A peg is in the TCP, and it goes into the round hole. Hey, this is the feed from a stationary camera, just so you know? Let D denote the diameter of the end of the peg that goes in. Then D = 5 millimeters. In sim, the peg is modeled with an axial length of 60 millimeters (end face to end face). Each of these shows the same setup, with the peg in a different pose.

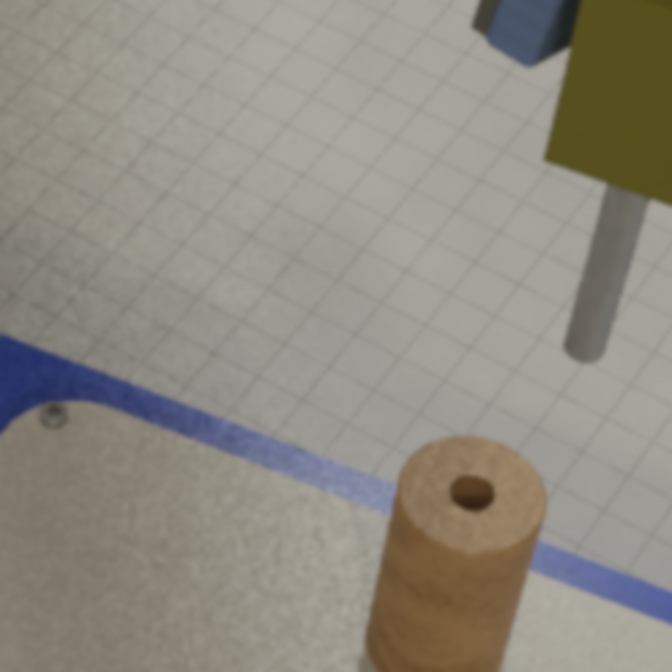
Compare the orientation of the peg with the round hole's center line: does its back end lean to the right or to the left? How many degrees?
0°
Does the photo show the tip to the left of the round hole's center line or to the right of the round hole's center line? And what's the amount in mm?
Right, 8 mm
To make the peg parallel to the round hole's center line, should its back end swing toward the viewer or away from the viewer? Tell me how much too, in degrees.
0°
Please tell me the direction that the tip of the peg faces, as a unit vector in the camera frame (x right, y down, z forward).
[-0.04, 0.56, 0.83]

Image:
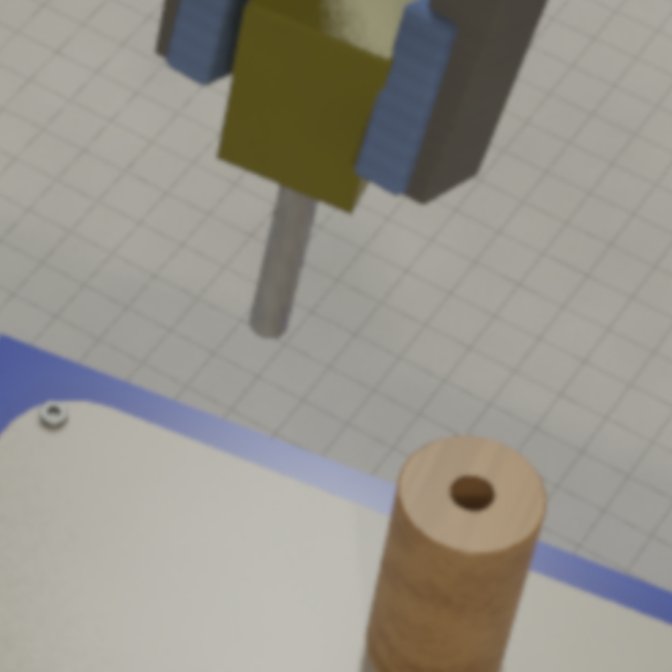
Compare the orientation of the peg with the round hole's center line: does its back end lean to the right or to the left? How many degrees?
Right, 3°
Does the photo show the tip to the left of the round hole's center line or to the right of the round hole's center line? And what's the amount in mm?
Left, 29 mm
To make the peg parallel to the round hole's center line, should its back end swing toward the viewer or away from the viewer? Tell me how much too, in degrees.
Away, 2°
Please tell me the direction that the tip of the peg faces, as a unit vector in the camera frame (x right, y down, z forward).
[-0.10, 0.52, 0.85]

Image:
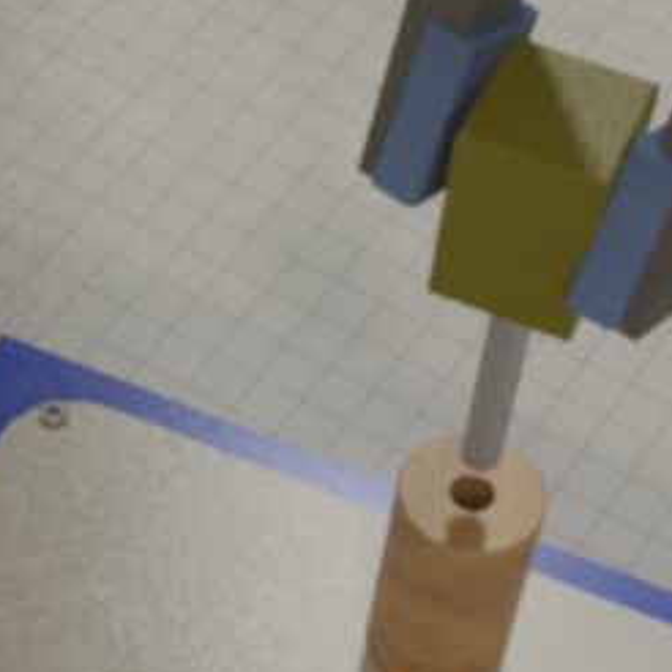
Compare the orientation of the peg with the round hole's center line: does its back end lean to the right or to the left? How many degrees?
Left, 1°
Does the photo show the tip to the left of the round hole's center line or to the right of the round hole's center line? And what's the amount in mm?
0 mm
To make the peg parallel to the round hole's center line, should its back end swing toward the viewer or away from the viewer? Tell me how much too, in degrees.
0°
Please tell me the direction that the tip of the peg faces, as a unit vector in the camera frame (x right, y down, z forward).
[-0.03, 0.56, 0.83]
